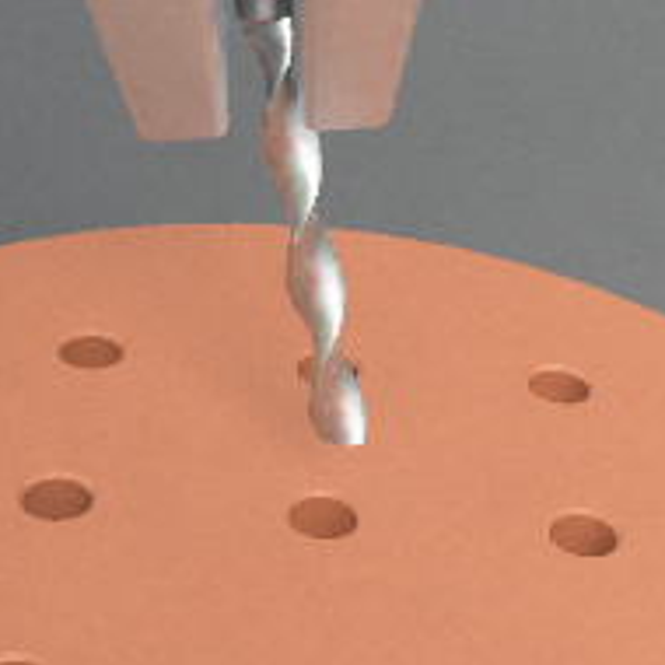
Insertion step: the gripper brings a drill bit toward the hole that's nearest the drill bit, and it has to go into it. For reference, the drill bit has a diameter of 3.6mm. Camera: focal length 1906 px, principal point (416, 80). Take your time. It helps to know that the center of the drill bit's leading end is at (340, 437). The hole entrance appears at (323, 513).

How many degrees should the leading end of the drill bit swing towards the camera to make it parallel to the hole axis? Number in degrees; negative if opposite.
-5
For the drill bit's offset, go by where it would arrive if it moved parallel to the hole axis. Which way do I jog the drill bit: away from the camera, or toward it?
toward
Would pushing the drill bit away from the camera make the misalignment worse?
Yes
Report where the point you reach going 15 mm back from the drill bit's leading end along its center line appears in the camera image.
(303, 221)
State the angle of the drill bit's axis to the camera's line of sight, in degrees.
61
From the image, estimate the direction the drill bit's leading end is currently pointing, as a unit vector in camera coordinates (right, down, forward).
[0.14, 0.93, 0.33]
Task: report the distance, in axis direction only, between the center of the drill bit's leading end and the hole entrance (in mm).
5.0
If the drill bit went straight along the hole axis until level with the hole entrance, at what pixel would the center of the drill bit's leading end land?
(334, 501)
